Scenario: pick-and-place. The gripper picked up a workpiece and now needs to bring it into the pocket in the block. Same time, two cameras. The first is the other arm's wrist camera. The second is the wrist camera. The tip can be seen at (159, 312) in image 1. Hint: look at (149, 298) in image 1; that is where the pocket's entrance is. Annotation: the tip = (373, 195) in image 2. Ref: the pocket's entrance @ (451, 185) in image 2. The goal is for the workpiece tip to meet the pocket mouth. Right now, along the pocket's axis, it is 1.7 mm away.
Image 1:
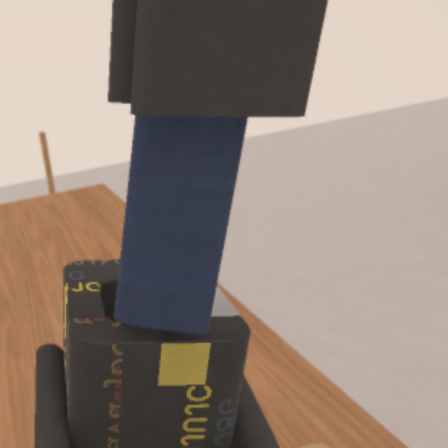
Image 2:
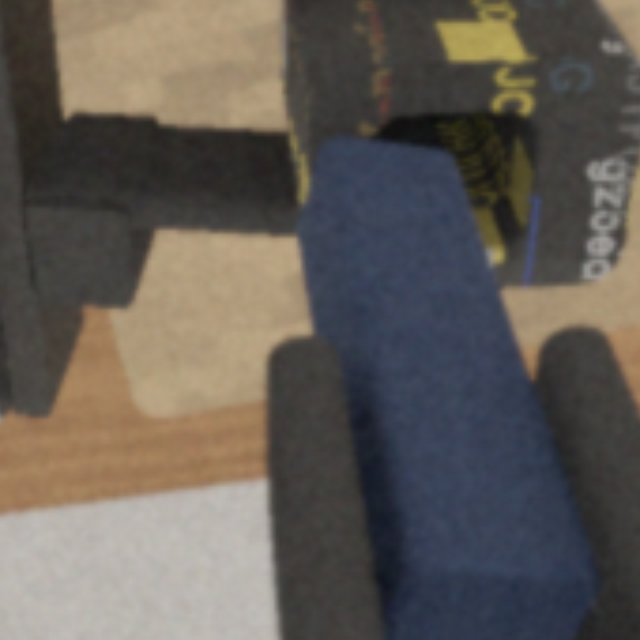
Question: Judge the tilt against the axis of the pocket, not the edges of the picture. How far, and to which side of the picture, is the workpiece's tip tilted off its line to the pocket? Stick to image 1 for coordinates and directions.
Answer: 3° to the left

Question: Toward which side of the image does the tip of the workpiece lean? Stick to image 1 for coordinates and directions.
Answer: Left

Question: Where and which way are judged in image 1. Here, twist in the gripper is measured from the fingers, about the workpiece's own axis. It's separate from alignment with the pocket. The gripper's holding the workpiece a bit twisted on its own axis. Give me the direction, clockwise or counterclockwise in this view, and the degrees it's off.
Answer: Clockwise, 12°

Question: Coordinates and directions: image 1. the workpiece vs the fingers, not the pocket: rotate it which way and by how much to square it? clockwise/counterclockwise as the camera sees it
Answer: counterclockwise, 12°

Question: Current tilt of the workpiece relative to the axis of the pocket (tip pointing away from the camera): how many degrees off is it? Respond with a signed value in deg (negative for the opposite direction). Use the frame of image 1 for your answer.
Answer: -2

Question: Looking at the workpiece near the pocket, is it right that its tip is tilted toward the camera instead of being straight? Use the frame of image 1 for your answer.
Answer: Yes

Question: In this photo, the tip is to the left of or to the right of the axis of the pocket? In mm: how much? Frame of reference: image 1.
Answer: Right, 2.0 mm

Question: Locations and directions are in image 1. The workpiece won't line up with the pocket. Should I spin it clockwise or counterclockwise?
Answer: Spin it 12° counterclockwise.

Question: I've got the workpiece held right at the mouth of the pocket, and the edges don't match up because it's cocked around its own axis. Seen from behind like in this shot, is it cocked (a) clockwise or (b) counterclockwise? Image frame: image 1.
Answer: a

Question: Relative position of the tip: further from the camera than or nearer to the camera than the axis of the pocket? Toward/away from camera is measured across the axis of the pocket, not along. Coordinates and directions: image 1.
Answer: Nearer

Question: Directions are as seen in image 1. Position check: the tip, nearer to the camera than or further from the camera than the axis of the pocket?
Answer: Nearer
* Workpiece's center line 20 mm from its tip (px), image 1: (176, 197)
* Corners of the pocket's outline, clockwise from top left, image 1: (97, 280), (184, 278), (212, 320), (107, 322)
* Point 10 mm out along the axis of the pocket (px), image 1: (153, 249)
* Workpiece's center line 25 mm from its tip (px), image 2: (413, 355)
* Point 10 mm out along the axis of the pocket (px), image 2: (468, 238)
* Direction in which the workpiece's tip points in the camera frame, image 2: [-0.06, -0.57, 0.82]
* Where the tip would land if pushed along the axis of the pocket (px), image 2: (371, 187)
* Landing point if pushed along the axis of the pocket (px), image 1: (159, 321)
